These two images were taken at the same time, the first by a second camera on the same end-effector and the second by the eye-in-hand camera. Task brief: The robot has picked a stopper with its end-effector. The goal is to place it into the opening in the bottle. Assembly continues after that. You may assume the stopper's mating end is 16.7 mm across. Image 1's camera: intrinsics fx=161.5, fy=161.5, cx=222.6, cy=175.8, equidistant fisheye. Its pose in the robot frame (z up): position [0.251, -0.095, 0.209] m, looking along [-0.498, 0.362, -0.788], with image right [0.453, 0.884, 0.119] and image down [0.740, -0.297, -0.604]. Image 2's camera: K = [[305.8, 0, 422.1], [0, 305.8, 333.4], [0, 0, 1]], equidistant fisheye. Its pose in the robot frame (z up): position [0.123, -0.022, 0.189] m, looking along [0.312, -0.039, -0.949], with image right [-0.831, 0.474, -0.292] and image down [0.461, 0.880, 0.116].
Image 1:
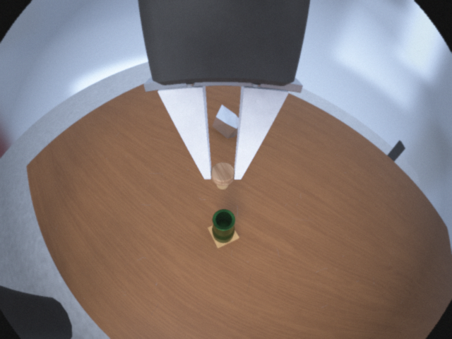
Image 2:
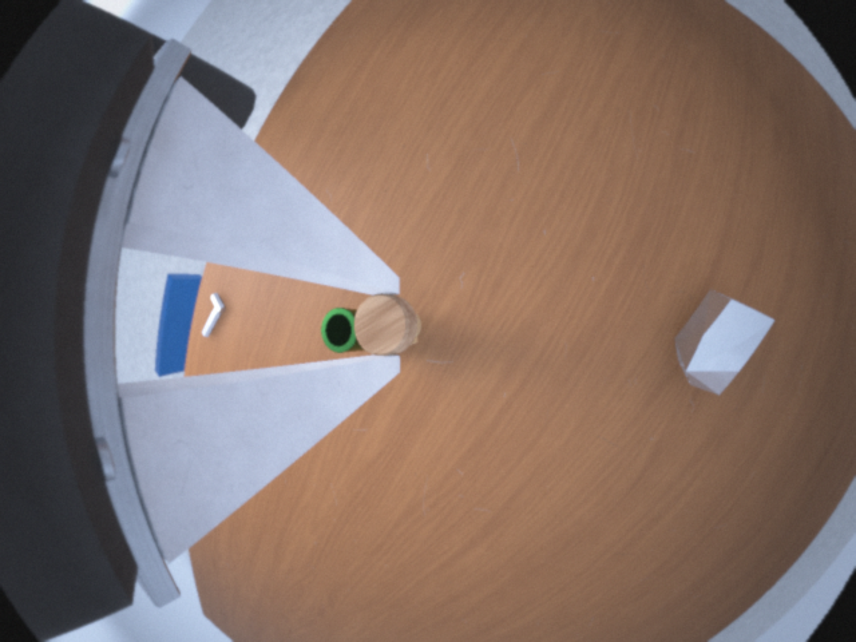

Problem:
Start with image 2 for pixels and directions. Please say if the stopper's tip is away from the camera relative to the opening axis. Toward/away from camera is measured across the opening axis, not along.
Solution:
no
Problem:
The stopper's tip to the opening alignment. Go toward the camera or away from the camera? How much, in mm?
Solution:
away, 40 mm
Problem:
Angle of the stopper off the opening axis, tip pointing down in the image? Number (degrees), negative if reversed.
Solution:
-1
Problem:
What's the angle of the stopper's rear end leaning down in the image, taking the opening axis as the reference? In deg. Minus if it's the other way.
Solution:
+1
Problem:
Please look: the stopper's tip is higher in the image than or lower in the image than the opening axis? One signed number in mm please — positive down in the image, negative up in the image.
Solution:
-3
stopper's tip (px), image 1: (222, 184)
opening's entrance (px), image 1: (223, 219)
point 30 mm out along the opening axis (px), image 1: (224, 207)
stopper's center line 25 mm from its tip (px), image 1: (222, 171)
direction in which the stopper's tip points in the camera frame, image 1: [-0.02, 0.54, 0.84]
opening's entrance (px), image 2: (338, 330)
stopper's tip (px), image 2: (407, 325)
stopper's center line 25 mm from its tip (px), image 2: (379, 324)
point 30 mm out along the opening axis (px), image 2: (297, 329)
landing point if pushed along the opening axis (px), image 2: (410, 325)
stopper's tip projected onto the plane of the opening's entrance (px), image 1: (222, 185)
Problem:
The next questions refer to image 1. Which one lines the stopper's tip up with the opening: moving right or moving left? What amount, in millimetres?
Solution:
right, 2 mm
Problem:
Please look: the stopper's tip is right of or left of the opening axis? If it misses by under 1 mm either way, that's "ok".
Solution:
left
